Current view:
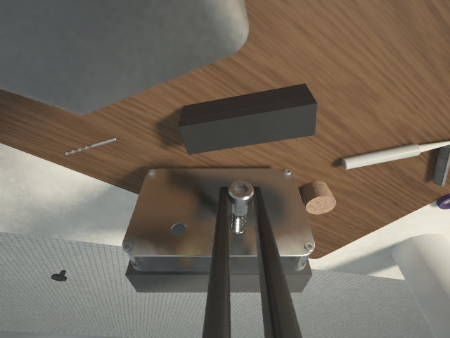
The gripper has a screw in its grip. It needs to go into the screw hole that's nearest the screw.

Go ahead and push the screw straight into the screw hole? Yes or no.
Yes. It's lined up and straight, so slide it straight in.
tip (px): (238, 227)
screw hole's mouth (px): (238, 229)
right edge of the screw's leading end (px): (245, 228)
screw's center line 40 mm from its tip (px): (241, 190)
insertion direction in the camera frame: [0.00, 0.73, 0.68]
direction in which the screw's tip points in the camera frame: [0.00, 0.73, 0.68]
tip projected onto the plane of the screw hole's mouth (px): (238, 229)
